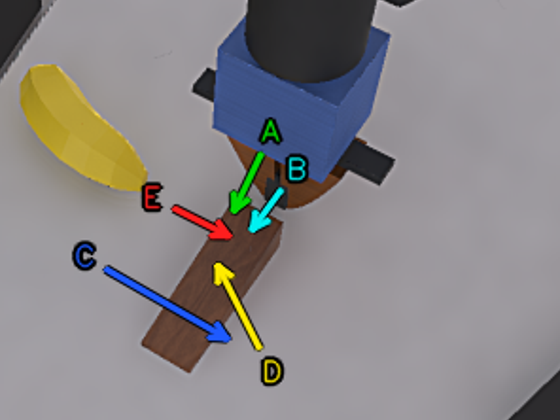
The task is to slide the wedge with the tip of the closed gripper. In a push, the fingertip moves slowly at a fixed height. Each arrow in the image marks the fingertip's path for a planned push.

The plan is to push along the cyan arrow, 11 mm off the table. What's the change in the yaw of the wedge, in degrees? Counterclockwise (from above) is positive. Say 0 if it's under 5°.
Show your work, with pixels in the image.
The push goes from (280, 190) to (252, 229).
In the image, it goes mostly down.
The center of mass is at (224, 270).
The push's line passes through the center of mass.
Pushing down, through the center of mass, slides it with almost no turn.
Answer: 0
